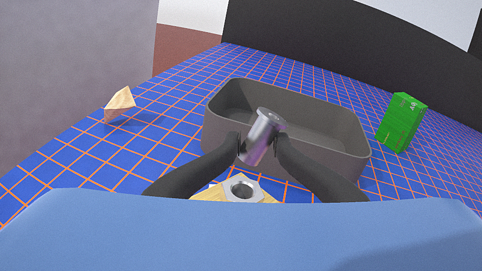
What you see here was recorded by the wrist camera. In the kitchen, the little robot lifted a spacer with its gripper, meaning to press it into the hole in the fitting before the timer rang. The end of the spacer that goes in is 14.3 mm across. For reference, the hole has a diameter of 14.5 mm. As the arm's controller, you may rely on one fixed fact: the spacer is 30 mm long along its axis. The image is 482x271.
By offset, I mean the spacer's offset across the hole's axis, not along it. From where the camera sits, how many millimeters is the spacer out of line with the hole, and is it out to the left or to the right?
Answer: 2.5 mm, to the left

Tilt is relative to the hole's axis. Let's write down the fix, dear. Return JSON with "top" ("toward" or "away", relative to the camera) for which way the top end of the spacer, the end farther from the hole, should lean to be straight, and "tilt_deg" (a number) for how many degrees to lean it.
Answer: {"top": "toward", "tilt_deg": 10}

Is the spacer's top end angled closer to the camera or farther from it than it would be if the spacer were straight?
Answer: It's angled farther from the camera.

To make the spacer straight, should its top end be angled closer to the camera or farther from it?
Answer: It should be angled closer to the camera.

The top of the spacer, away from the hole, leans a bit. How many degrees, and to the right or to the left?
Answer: 15° to the right

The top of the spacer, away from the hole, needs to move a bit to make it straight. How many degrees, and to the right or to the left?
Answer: 15° to the left
